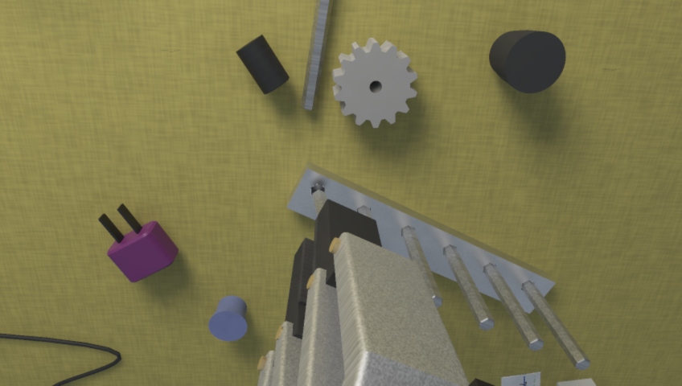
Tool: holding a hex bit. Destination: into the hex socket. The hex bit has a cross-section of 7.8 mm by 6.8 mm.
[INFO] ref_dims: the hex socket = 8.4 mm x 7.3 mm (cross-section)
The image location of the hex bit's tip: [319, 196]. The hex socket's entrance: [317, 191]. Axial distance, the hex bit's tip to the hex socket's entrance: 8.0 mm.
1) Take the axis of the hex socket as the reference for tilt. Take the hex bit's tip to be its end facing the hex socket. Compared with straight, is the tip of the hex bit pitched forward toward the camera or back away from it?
The tip is pitched back away from the camera.
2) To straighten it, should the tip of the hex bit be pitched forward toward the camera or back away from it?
The tip should be pitched forward toward the camera.
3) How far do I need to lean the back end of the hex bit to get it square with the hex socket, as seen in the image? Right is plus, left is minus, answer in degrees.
-5°
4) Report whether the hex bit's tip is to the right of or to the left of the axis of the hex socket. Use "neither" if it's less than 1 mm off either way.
neither
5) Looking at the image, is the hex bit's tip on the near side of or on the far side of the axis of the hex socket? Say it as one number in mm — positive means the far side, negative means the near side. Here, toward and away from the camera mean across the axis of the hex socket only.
-0.7
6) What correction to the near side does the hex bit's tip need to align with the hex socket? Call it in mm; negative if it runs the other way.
-0.7
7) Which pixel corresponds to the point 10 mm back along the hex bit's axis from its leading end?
[320, 202]
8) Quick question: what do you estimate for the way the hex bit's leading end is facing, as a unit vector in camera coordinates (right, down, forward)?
[-0.12, -0.30, 0.95]
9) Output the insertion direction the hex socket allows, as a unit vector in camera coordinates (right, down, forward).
[-0.04, -0.42, 0.91]
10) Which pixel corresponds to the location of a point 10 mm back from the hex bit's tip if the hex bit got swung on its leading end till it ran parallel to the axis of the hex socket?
[319, 204]
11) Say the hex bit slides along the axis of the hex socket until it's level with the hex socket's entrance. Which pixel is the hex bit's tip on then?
[318, 190]
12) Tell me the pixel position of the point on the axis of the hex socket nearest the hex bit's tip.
[318, 197]
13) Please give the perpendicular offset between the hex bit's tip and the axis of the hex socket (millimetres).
0.9
